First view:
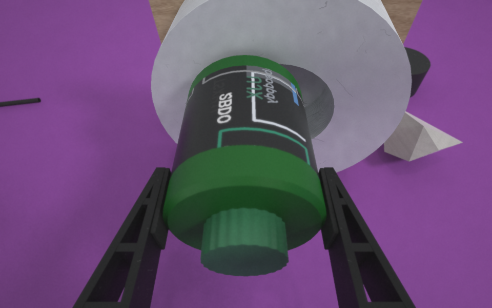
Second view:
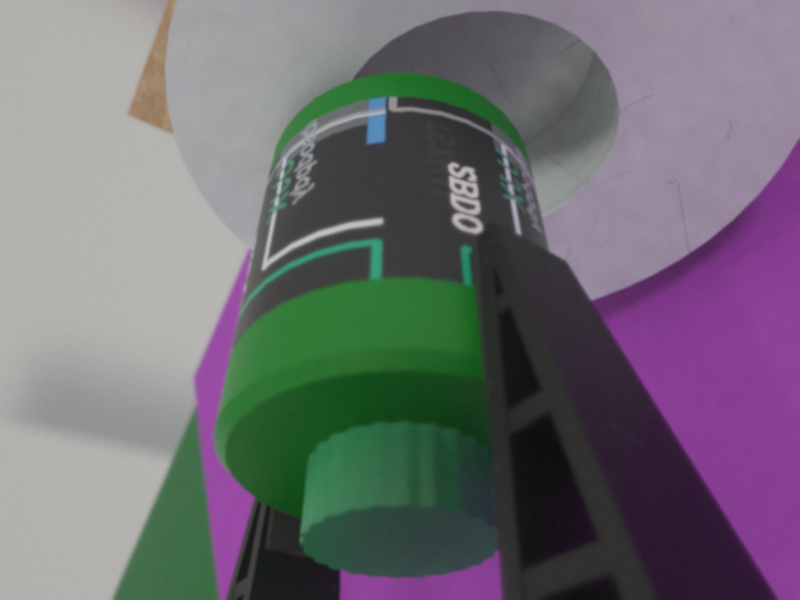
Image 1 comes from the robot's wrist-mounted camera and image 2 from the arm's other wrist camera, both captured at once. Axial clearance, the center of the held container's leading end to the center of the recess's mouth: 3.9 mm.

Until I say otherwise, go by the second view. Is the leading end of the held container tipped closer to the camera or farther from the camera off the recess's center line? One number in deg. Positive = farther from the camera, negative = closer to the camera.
5
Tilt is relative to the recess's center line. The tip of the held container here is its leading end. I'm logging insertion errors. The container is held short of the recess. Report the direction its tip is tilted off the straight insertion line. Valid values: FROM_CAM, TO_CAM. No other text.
FROM_CAM
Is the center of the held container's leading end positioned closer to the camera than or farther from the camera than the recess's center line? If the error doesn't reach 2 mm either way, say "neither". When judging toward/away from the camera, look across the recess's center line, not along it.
farther
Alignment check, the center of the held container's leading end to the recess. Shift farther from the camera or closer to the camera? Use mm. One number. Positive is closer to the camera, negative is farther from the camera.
8.3
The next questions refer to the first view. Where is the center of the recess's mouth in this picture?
(276, 112)
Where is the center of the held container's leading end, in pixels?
(245, 104)
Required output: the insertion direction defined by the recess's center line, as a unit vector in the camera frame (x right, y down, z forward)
[0.08, -0.78, 0.62]
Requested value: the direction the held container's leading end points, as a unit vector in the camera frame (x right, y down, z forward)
[0.00, -0.76, 0.65]
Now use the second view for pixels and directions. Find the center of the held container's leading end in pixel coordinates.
(400, 185)
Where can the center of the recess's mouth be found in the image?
(475, 142)
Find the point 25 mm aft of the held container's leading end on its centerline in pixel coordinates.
(400, 265)
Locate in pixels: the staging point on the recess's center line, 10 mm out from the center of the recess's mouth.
(477, 174)
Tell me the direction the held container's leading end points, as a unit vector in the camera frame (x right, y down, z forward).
[0.00, -0.76, 0.65]
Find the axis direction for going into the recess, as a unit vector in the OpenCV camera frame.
[0.01, -0.81, 0.58]
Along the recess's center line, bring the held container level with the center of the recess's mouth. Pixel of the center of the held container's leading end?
(400, 174)
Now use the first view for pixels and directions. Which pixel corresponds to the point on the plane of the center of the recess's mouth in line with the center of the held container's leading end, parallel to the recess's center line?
(245, 99)
